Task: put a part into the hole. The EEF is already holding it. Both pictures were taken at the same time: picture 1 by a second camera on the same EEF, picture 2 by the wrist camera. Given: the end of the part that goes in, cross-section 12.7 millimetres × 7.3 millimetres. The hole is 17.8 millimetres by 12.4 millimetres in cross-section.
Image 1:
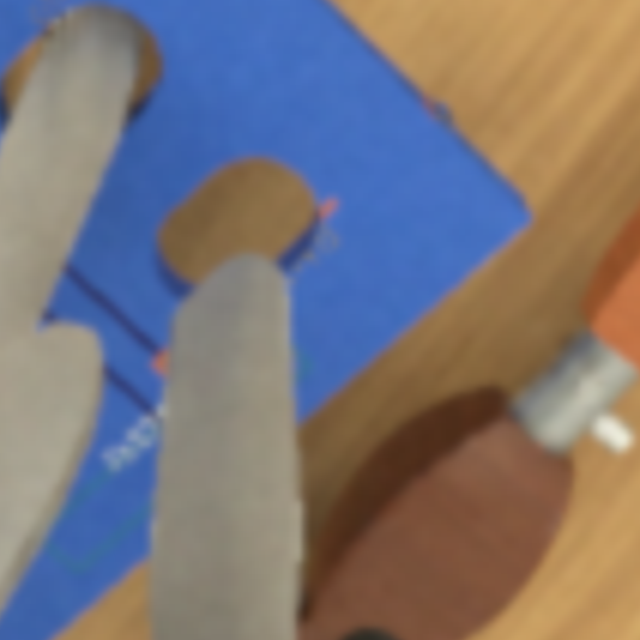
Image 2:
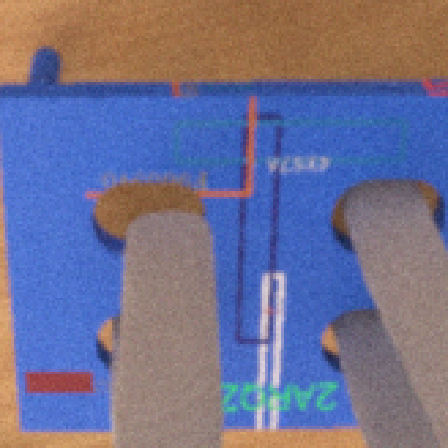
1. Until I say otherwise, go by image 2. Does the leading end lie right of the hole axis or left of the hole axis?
right
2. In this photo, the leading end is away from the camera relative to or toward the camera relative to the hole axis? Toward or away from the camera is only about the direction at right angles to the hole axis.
toward
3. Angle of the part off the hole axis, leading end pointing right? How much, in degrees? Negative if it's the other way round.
1
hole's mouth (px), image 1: [235, 236]
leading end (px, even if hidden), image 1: [228, 296]
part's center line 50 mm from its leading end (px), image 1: [225, 522]
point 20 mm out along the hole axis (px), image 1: [230, 308]
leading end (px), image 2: [169, 226]
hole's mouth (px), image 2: [149, 220]
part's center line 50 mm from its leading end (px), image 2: [169, 395]
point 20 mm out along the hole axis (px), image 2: [151, 276]
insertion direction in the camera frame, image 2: [-0.02, -0.60, 0.80]
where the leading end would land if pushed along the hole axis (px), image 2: [167, 206]
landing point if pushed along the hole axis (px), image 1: [230, 270]
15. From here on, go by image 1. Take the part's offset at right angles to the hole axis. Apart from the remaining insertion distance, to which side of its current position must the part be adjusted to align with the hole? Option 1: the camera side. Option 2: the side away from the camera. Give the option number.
1
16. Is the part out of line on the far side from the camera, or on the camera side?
On the far side from the camera, 3.6 mm.
